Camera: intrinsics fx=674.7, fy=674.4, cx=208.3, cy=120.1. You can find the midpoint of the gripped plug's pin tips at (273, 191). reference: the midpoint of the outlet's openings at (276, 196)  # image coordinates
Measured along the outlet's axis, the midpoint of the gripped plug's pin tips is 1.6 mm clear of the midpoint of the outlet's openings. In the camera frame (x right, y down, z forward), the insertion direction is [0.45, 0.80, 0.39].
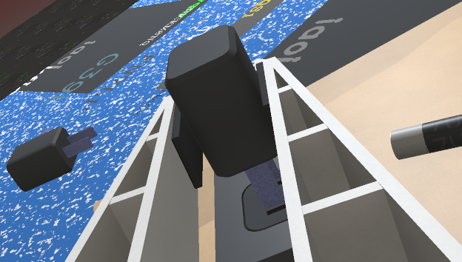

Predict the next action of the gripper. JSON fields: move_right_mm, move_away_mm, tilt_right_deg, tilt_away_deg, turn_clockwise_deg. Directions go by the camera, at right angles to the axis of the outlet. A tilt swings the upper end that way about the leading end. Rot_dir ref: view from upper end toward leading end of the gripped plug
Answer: {"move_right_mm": 0.0, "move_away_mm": -0.2, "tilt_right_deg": 0, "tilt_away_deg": 0, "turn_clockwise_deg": 0}

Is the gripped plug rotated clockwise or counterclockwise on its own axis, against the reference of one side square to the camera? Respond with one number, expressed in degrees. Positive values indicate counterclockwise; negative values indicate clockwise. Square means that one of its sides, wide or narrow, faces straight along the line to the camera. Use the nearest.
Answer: -10
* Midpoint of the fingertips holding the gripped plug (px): (228, 100)
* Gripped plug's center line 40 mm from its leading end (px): (212, 76)
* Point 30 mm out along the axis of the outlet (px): (230, 112)
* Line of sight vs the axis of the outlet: 58°
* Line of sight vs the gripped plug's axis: 59°
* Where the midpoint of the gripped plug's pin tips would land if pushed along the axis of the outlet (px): (275, 196)
